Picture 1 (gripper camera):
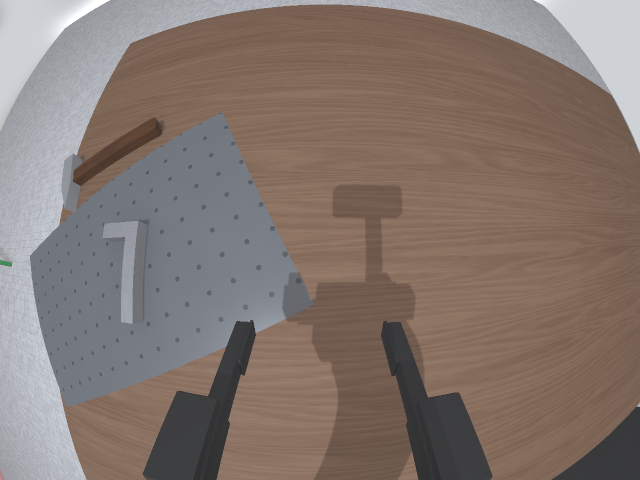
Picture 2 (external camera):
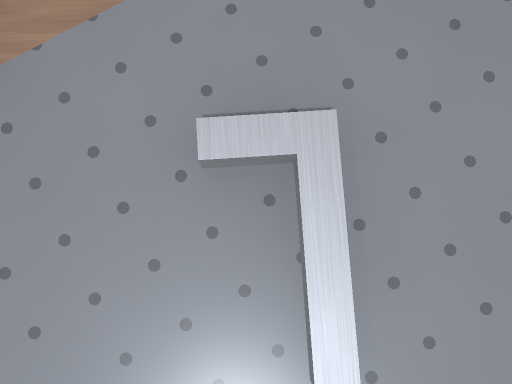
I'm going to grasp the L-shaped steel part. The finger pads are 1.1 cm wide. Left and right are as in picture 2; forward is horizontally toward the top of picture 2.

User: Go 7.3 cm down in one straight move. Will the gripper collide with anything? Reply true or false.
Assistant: false
